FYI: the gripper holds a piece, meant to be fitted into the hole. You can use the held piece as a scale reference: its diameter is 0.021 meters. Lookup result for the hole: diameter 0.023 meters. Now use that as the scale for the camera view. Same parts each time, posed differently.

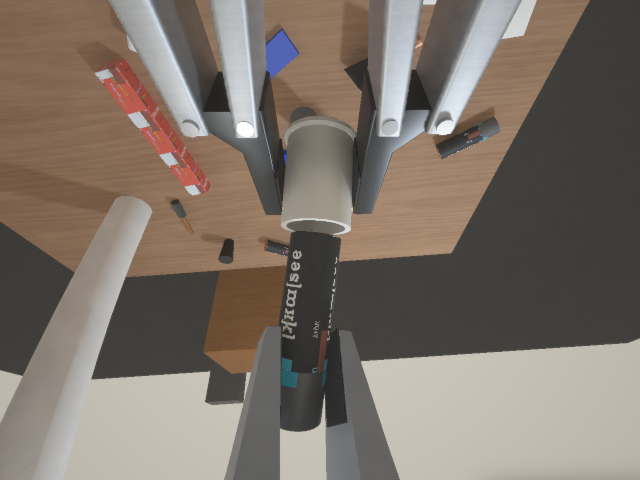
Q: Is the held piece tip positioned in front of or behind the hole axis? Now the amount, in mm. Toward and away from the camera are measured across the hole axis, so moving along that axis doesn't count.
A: 7.0 mm behind
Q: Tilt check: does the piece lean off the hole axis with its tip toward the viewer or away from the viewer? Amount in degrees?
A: 3° toward
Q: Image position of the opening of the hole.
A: (315, 227)

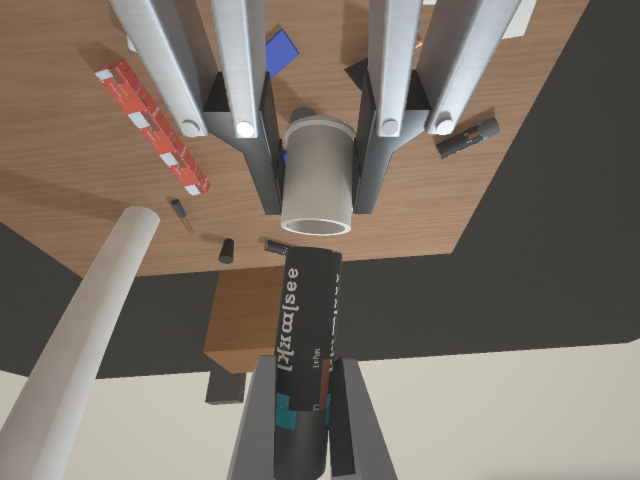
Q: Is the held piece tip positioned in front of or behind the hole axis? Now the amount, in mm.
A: 2.3 mm in front
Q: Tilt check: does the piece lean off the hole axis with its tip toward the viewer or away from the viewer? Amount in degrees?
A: 1° away
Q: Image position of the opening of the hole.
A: (315, 227)

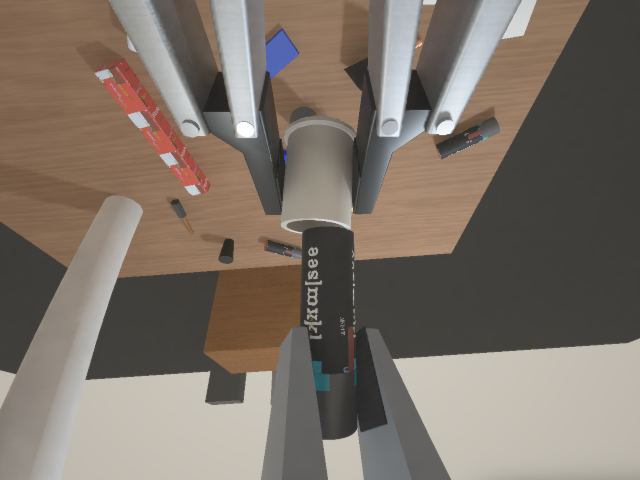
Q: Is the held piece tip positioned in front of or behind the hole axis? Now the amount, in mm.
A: 4.8 mm behind
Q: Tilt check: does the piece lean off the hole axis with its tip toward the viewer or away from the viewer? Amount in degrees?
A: 2° away
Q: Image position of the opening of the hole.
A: (315, 227)

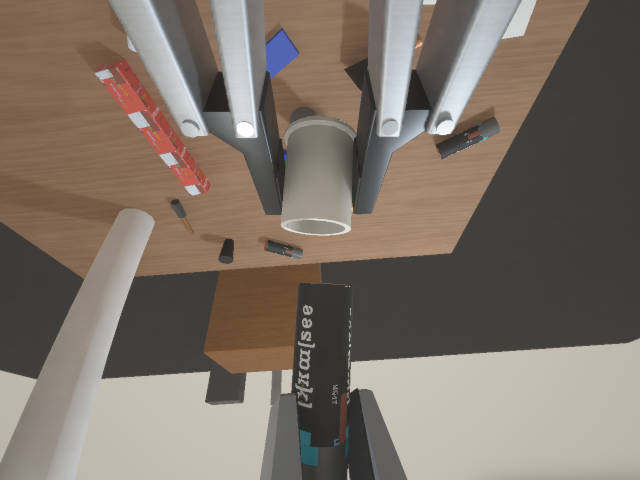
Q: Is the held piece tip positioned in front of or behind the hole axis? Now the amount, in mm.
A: 2.4 mm behind
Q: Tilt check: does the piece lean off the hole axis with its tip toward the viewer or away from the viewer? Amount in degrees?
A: 0°
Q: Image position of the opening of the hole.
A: (315, 227)

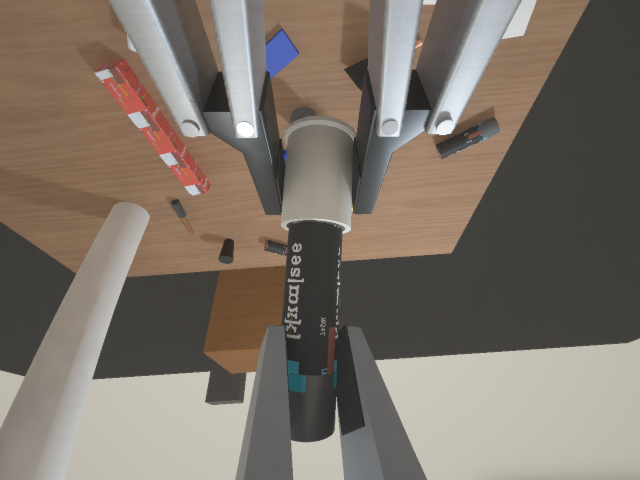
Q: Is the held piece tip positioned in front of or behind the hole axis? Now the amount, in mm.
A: 0.0 mm
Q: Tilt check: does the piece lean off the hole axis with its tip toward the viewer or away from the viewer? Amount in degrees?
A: 0°
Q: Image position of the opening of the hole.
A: (315, 227)

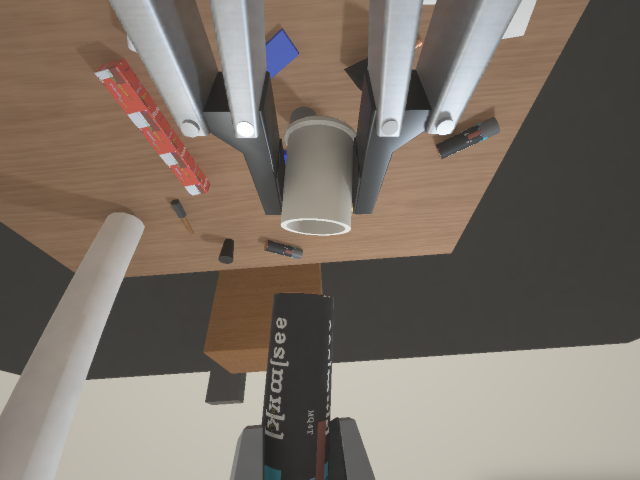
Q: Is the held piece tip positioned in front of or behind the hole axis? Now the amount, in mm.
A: 6.4 mm in front
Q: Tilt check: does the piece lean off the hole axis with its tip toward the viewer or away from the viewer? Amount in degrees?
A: 6° away
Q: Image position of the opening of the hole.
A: (315, 227)

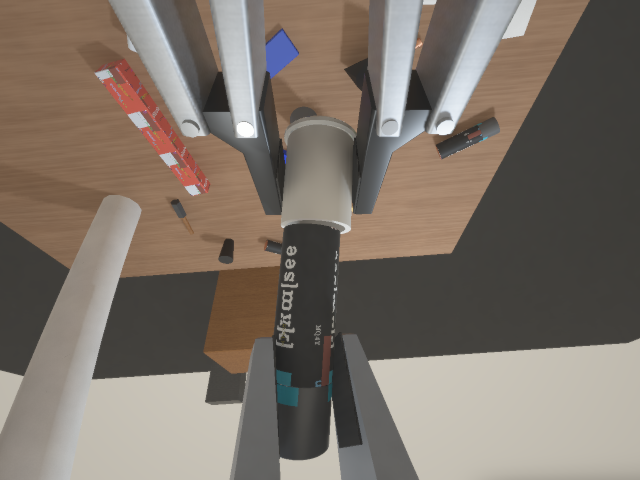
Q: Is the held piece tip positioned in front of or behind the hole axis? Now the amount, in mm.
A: 5.3 mm in front
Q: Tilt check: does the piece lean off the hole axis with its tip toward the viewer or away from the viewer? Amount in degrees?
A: 0°
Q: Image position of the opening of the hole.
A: (315, 227)

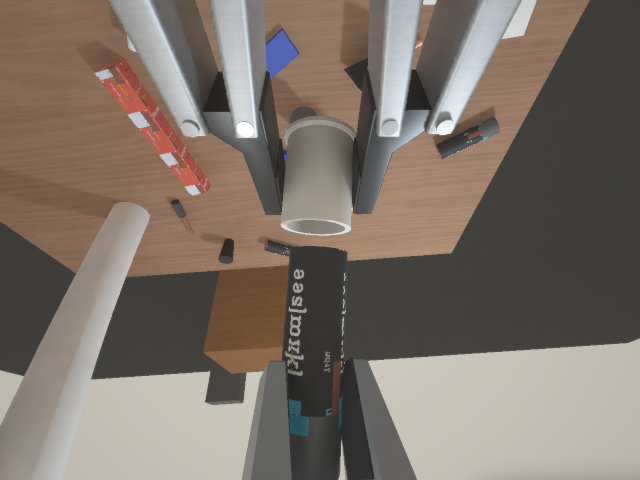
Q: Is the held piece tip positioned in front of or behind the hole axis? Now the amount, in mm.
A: 5.9 mm in front
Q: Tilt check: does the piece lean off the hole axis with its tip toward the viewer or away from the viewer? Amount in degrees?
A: 0°
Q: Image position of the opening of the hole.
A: (315, 227)
